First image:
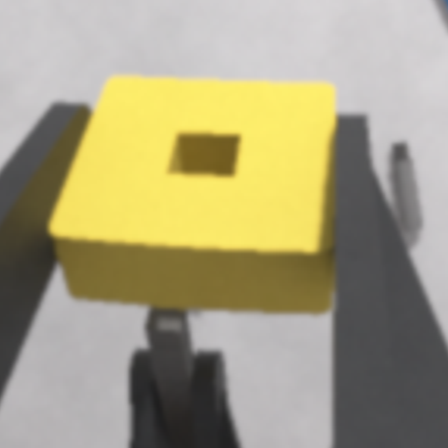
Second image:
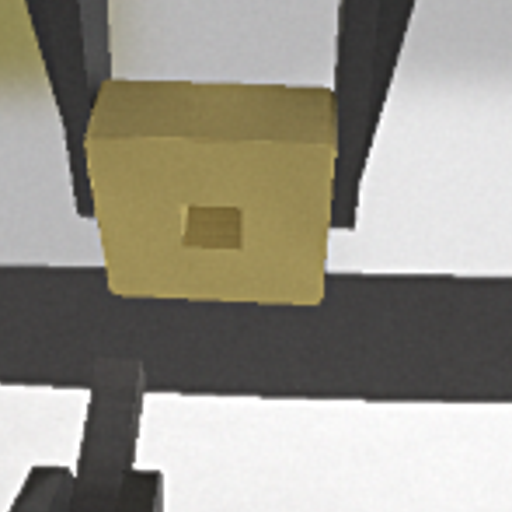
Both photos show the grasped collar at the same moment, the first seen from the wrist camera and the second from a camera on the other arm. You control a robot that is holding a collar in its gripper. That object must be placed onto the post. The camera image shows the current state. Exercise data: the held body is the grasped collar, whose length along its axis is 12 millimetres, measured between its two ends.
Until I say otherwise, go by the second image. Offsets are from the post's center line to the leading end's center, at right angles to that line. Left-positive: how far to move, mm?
9.4 mm

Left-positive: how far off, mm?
-9.4 mm

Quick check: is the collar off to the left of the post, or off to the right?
It's off to the right.

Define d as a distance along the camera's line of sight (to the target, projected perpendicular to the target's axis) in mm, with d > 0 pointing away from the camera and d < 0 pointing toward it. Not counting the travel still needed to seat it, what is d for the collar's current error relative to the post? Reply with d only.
-3.0

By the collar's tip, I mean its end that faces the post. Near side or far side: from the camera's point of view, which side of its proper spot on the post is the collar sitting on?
Near side

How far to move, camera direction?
3.0 mm away from the camera.
